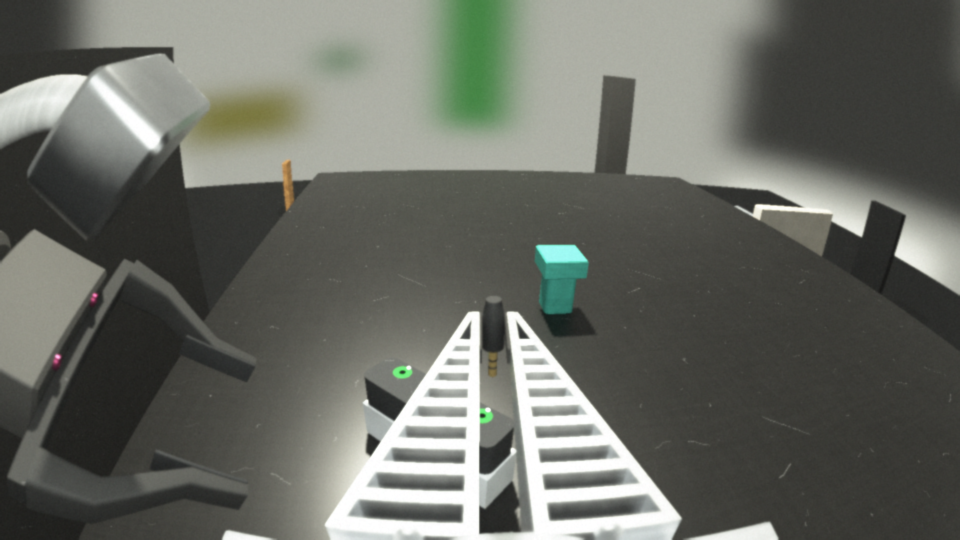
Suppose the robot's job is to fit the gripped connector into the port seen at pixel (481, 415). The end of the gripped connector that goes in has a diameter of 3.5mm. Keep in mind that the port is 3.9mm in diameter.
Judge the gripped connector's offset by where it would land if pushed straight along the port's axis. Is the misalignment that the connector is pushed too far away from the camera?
No
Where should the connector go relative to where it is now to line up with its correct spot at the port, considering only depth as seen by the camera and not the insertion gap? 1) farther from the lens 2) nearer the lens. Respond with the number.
1
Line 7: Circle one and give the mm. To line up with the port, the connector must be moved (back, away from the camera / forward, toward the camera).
Back, away from the camera, 13.1 mm
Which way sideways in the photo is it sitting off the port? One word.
right
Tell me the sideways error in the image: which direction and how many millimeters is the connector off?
Right, 3.5 mm
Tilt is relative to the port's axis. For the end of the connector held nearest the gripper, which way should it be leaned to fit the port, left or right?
right
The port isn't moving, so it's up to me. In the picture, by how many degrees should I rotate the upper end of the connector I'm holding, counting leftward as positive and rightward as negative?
-2°
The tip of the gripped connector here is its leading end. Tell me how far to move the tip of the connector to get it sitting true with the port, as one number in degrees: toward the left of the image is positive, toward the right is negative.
2°
